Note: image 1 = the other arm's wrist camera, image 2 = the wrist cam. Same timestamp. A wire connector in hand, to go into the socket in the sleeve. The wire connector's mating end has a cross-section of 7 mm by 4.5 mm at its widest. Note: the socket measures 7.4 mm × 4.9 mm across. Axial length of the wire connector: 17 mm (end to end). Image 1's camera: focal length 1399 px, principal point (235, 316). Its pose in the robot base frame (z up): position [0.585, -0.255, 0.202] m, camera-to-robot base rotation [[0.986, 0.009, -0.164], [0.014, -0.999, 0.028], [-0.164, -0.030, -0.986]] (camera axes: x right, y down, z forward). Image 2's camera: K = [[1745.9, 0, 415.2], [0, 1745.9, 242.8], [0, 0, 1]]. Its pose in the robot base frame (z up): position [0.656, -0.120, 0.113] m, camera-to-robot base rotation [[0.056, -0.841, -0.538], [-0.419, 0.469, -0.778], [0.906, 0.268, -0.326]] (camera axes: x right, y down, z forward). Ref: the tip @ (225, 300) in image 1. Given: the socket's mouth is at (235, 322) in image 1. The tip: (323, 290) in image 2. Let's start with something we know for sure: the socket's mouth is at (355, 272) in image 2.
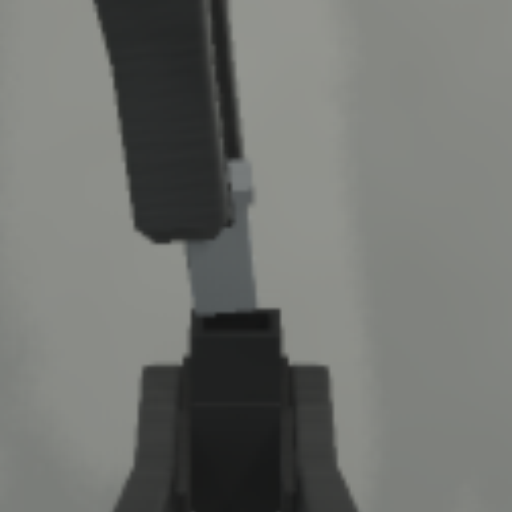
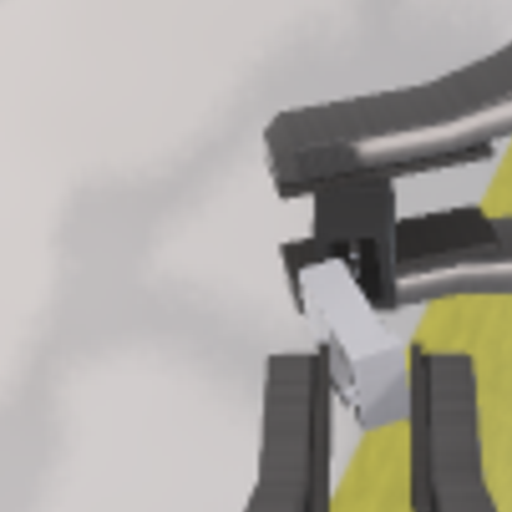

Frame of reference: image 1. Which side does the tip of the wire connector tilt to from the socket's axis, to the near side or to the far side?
Far side

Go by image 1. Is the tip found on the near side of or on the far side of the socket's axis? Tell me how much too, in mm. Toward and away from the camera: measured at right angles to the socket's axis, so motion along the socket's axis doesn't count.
Far side, 3.3 mm

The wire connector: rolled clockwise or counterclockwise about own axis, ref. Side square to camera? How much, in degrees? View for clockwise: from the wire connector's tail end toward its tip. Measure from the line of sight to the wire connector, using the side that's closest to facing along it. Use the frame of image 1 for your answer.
Unclear from this view: probably between 26° clockwise and 4° counterclockwise. I'd look again from closer, or from another side.

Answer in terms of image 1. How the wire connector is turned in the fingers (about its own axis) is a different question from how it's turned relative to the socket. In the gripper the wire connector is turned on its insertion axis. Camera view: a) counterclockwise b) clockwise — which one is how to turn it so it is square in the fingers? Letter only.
b

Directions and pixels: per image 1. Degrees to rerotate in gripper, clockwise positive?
+8°

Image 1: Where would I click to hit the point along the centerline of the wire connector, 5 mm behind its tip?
(221, 266)

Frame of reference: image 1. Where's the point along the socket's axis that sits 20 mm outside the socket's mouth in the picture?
(235, 145)

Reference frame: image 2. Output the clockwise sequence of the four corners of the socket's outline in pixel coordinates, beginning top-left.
(326, 242), (375, 237), (384, 301), (335, 306)

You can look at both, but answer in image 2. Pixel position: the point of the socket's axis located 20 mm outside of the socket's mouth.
(354, 385)

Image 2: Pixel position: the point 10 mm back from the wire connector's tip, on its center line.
(357, 346)

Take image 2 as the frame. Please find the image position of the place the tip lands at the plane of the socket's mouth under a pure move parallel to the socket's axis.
(323, 285)

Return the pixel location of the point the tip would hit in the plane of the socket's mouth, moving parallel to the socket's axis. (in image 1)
(225, 309)

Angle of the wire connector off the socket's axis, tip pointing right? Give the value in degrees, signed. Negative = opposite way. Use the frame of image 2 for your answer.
-20

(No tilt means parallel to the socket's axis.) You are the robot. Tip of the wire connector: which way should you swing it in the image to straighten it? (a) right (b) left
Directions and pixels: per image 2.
a
